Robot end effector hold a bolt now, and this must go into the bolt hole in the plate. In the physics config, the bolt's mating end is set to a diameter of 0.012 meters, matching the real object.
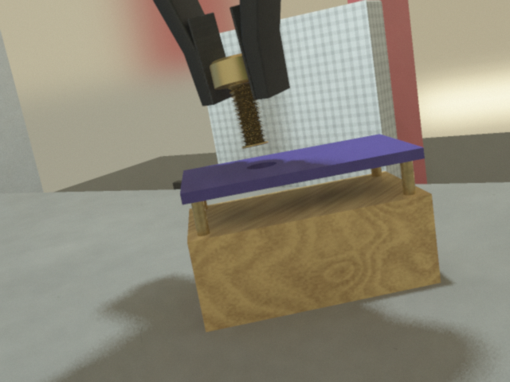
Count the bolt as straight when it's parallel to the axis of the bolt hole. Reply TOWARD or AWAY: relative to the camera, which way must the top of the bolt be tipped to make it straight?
TOWARD
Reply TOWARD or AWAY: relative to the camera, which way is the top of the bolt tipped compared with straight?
AWAY
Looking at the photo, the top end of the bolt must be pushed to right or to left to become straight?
right
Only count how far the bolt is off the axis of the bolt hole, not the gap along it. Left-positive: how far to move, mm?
-1 mm
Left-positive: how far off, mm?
1 mm
